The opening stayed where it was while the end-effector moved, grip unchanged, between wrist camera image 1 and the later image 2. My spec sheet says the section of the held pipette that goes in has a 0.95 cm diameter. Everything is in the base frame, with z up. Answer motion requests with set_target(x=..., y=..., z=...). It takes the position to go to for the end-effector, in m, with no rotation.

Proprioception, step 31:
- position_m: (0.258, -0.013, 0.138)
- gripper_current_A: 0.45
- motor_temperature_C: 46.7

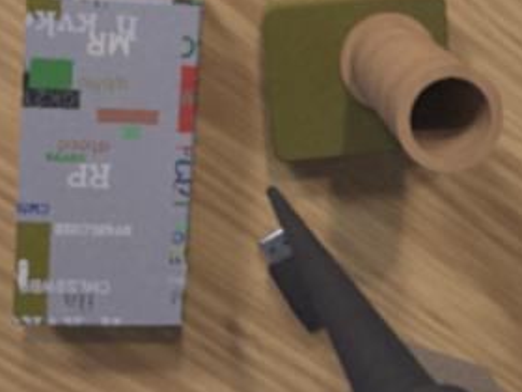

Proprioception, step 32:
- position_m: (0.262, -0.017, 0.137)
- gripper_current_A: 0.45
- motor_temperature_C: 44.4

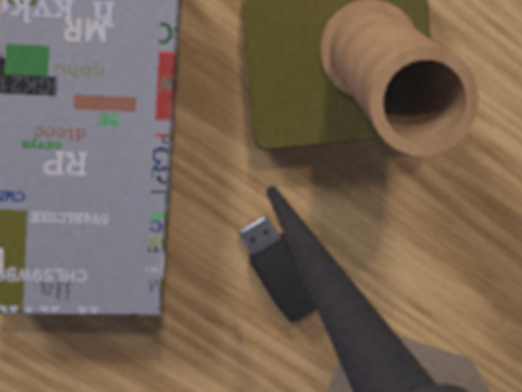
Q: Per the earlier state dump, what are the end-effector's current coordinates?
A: (0.262, -0.017, 0.137)
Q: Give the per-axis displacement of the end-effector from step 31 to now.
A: (0.004, -0.004, -0.001)
